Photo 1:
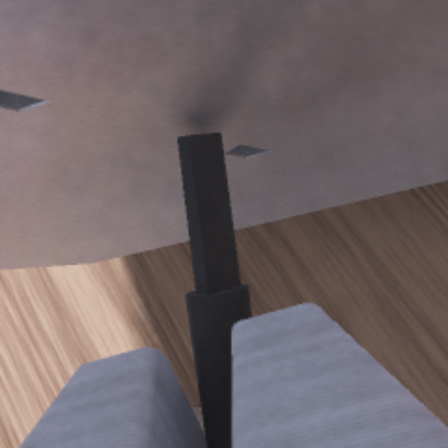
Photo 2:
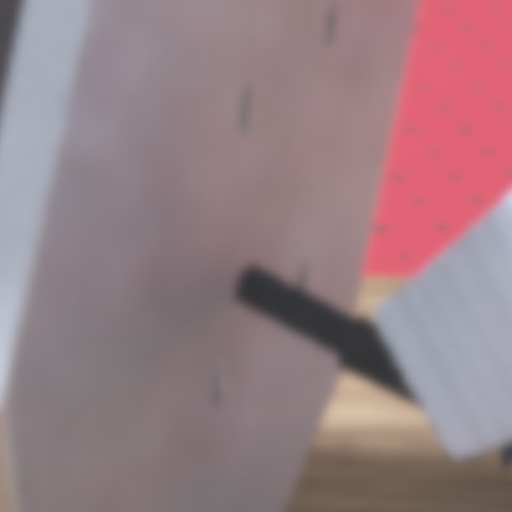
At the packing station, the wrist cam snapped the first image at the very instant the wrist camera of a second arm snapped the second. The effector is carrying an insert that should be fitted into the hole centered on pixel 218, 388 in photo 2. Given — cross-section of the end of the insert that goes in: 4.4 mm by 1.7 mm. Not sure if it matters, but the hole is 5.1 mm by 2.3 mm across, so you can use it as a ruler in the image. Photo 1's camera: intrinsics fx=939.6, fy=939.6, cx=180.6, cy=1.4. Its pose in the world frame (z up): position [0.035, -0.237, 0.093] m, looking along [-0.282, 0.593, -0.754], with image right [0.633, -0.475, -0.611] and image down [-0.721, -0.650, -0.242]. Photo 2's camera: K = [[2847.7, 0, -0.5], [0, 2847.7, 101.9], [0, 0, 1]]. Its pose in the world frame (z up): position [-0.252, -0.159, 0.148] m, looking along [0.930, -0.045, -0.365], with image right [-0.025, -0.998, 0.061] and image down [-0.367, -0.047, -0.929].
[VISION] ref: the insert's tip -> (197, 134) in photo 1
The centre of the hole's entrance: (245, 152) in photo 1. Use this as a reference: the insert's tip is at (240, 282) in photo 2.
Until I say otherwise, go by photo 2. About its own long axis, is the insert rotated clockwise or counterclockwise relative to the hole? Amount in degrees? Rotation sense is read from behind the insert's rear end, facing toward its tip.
Can't tell exactly from this view: probably between 13.0° clockwise and 15.0° counterclockwise. A closer look or another angle would help.

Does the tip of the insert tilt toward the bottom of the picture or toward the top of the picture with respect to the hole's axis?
Up

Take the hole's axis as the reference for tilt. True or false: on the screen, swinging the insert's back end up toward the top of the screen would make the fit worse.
False

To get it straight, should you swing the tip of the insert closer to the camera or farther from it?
closer

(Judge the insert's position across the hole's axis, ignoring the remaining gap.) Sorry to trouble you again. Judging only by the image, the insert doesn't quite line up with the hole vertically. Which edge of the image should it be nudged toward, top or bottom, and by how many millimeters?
Bottom, 10.8 mm

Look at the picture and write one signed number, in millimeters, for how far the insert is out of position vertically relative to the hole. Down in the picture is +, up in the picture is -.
-10.8 mm
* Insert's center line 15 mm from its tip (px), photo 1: (220, 316)
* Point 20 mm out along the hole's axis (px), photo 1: (292, 372)
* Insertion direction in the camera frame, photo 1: [-0.17, -0.89, 0.42]
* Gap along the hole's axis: 0.6 mm
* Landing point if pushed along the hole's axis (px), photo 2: (235, 281)
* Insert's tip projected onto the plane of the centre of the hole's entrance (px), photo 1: (196, 128)
